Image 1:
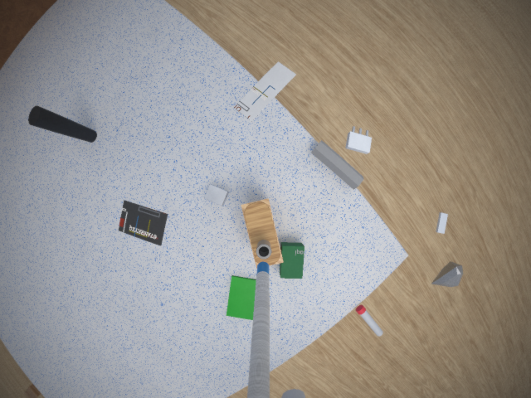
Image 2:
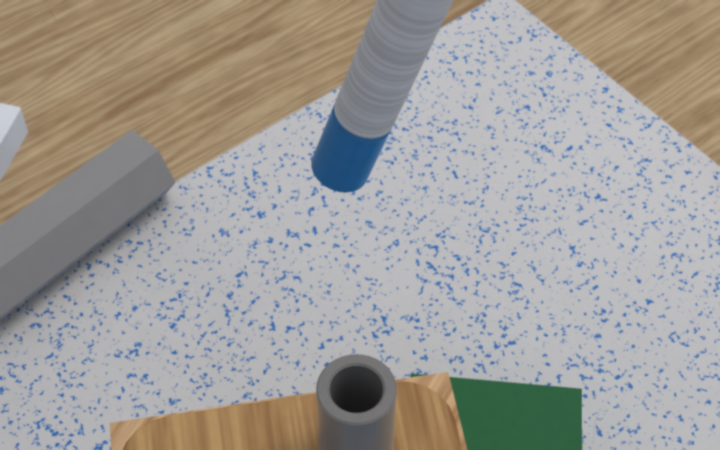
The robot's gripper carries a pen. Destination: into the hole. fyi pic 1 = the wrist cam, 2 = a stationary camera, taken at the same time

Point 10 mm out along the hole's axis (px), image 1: (263, 253)
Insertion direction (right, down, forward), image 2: [0.00, 0.60, 0.80]
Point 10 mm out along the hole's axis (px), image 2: (356, 362)
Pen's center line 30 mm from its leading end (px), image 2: (394, 44)
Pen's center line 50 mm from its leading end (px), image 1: (261, 308)
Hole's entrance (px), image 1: (263, 251)
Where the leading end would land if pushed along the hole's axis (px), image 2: (341, 387)
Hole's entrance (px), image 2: (356, 388)
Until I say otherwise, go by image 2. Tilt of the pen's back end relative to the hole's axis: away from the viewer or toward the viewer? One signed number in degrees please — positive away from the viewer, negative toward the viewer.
-2
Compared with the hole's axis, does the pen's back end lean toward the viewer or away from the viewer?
Toward
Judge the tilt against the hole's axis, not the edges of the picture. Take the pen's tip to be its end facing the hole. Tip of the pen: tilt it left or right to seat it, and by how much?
Right by 16°
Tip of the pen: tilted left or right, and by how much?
Left by 16°
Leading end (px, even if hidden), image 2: (338, 172)
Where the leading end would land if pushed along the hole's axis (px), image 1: (263, 248)
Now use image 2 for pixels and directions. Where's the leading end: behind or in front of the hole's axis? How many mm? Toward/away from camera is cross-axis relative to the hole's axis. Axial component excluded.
Behind, 0.2 mm
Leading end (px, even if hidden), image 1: (263, 266)
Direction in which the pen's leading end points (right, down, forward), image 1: [0.01, -0.27, 0.96]
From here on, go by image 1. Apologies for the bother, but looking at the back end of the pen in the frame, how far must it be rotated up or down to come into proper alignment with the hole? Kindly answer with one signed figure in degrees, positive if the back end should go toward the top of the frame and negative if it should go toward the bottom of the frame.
+16°
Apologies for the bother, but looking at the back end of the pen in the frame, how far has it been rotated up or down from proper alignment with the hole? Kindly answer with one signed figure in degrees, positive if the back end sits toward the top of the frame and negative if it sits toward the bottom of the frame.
-16°
